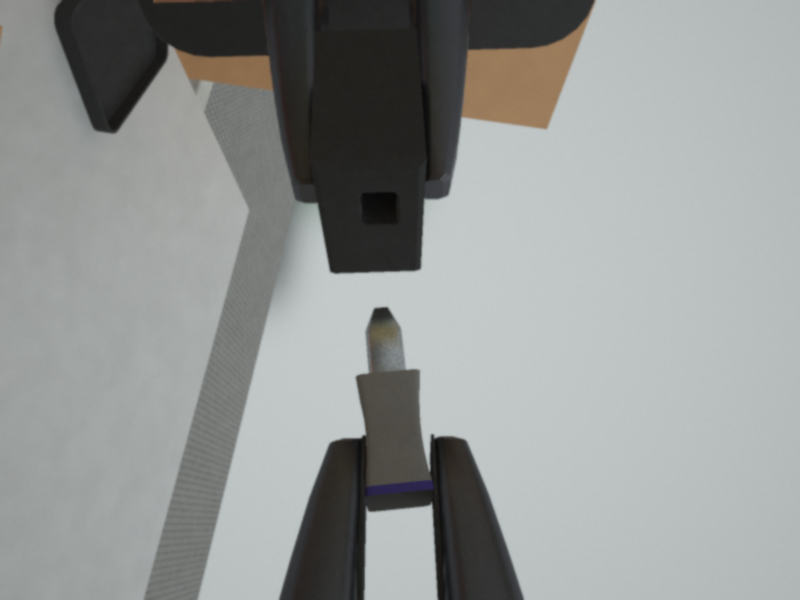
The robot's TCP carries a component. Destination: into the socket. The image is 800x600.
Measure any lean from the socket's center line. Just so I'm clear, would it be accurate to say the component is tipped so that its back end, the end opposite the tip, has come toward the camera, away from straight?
No
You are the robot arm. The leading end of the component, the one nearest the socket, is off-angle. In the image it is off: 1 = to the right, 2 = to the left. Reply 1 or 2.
2
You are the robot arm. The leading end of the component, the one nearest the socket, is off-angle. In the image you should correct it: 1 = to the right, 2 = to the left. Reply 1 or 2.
1
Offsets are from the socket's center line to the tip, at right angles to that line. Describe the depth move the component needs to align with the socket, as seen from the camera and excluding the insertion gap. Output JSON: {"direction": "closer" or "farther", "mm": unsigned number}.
{"direction": "closer", "mm": 7}
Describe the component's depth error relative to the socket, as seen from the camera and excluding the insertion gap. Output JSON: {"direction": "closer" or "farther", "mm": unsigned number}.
{"direction": "farther", "mm": 7}
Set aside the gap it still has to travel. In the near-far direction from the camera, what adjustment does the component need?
Move it nearer the camera.
